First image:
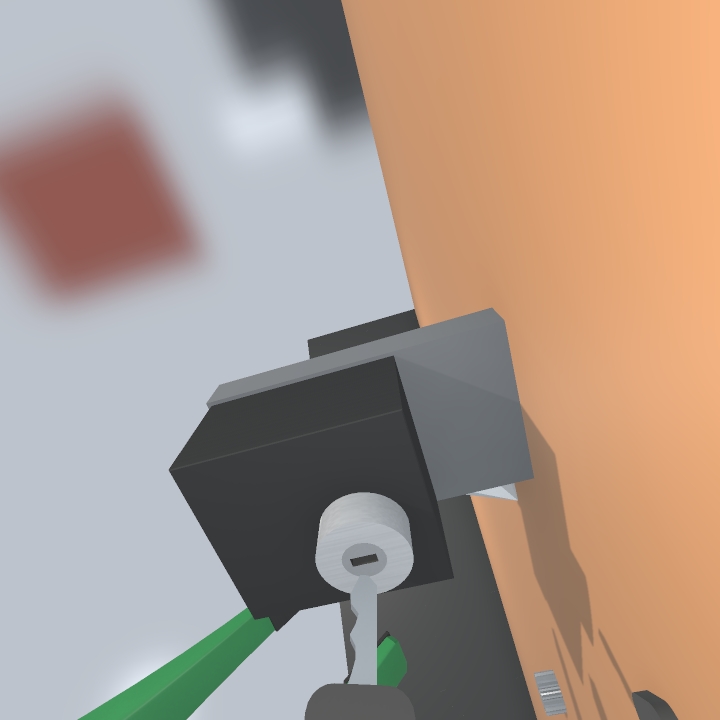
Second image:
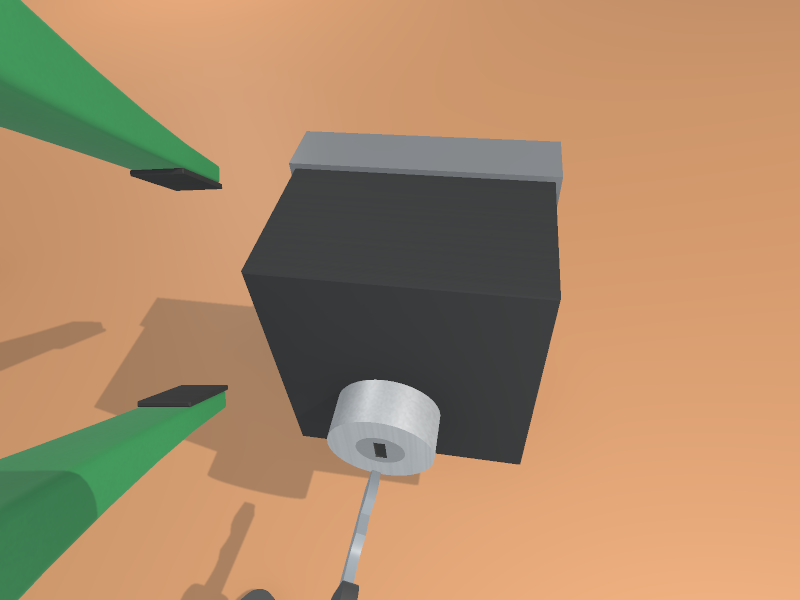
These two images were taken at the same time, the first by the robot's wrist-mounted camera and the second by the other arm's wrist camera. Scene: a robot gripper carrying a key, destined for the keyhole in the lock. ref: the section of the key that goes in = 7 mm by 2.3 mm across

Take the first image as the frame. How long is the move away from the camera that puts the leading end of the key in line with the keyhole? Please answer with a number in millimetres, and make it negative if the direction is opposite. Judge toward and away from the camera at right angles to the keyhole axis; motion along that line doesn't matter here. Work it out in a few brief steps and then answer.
The first image: tip at [364, 578], keyhole at [364, 560]
The second image: tip at [375, 472], keyhole at [380, 450]
Let g be the gap along the axis, d the offset away from the first image's camera, and s the offset to the right in the first image
s ≈ 0.0 mm
In the first image it looks 4.5 mm out along the axis: 0.74 g + 0.68 d = 4.5
In the second image it looks 0.0 mm across the axis (right is positive): -0.99 d - 0.12 s = 0.0
Solving: g = 6.1 mm, d = 0.0 mm
=> 0.0
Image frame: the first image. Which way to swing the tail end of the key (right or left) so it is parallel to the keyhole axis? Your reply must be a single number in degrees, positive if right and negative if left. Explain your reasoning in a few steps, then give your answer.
Tip at [364, 578]
30 mm back along its center line: [360, 702]
If it were straight, that would be at [363, 698]
The difference has a component of 3.3 px left
At about 4.72 px/mm, that's 3.3 / 4.72 = 0.7 mm
Its tail end leans asin(0.7 / 30) = 1° that way, so its tip points right
=> +1
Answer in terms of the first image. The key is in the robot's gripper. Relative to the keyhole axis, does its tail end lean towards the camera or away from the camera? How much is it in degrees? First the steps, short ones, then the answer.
If it were straight, the key would be seen about 49° from end-on
It's seen about 52° from end-on
Its tail end leans 52 - 49 = 3° away from the camera, so its tip points towards the camera
=> 3° away
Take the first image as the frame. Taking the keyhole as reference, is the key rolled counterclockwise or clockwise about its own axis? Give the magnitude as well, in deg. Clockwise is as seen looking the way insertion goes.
18° clockwise
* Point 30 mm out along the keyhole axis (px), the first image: [364, 668]
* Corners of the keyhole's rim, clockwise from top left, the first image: [349, 559], [375, 553], [378, 561], [352, 566]
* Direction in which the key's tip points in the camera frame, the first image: [0.03, -0.43, 0.90]
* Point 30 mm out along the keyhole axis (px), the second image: [354, 575]
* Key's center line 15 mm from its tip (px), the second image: [360, 532]
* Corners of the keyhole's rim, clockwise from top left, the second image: [373, 442], [385, 444], [387, 458], [375, 456]
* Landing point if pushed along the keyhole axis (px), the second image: [380, 450]
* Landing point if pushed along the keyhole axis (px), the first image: [364, 560]
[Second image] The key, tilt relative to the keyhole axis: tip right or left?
Right
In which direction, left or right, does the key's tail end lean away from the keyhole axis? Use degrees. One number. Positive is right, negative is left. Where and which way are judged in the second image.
-3
